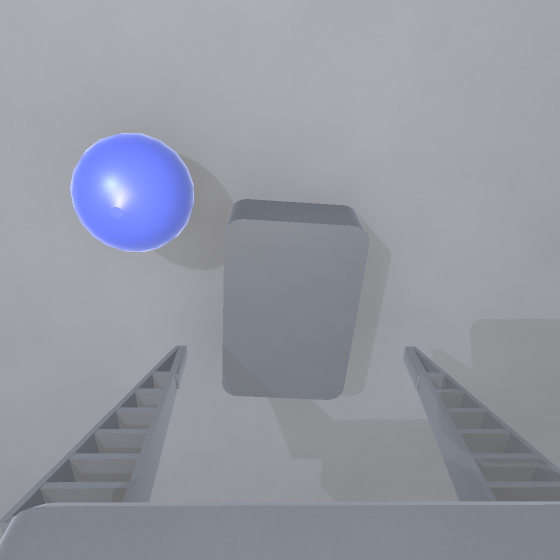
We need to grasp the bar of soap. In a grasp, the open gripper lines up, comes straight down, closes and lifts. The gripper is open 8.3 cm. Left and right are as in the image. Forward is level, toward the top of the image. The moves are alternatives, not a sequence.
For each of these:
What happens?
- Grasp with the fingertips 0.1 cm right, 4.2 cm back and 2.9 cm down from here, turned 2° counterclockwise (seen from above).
A finger catches its edge, and pushes it aside.
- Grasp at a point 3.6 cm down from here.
It's held firmly, and lifts cleanly.
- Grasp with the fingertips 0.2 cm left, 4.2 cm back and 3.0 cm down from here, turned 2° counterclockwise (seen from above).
It slips out as the fingers close.
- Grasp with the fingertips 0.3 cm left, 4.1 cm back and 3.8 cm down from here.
It slips out as the fingers close.
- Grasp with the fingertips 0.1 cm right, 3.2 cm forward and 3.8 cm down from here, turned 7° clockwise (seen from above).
A finger hits the ball on the way in.
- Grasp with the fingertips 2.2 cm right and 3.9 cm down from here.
A finger hits the bar of soap on the way in.
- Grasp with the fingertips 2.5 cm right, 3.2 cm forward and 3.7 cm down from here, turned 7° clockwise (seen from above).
A finger hits the bar of soap on the way in.
